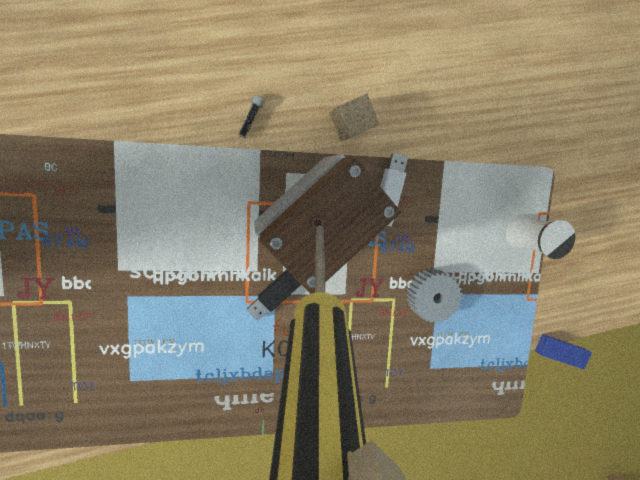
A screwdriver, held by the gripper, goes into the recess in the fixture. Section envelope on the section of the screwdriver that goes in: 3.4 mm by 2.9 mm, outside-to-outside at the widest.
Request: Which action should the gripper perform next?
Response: Tilt the screwdriver's rear end 10° right and 9° up in the image, pivoting on its tip. Move the screwdriver 2 mm right and 1 mm up in the image. Then slide it straight in.
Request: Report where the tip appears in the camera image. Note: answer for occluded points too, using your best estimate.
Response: (319, 228)
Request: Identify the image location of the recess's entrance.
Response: (317, 223)
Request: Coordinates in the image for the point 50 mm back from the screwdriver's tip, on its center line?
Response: (320, 269)
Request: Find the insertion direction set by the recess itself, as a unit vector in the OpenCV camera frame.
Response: [-0.17, -0.17, 0.97]
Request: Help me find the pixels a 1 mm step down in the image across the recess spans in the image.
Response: 1.9
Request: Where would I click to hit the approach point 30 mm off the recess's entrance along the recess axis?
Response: (329, 231)
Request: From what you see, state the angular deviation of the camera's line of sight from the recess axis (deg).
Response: 12°
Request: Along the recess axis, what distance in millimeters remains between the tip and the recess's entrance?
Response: Unclear from nearly end-on: roughly 9 to 30 mm. A look from the side would settle it.
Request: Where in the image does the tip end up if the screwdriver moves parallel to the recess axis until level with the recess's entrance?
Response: (314, 224)
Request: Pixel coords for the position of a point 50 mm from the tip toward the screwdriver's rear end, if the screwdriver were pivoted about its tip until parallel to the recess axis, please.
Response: (344, 248)
